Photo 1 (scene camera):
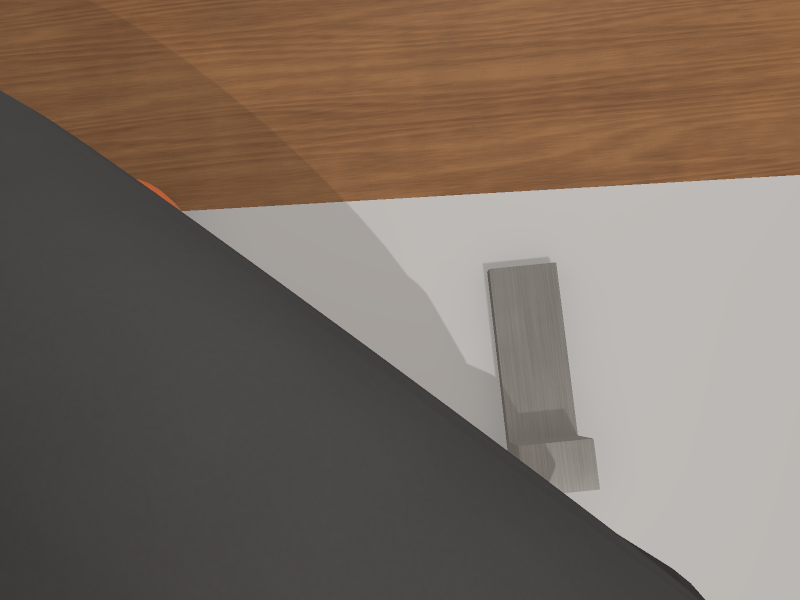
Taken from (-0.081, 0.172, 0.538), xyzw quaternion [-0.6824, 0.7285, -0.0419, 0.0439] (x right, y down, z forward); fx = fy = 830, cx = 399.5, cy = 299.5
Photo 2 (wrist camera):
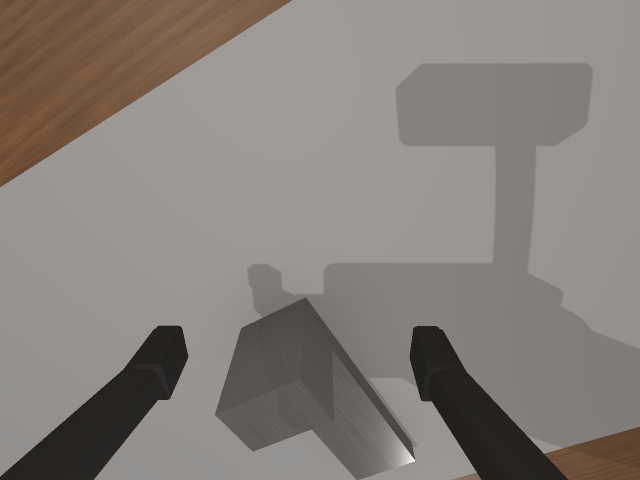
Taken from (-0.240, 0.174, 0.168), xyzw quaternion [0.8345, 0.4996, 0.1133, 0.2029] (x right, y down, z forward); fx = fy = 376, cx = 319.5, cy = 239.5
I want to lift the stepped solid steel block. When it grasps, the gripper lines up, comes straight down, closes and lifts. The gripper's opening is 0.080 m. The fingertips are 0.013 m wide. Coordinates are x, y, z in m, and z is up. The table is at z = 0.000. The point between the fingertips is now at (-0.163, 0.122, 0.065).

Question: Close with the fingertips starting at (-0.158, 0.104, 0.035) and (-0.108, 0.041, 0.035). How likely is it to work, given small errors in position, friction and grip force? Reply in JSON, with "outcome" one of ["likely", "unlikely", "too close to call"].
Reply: {"outcome": "unlikely"}
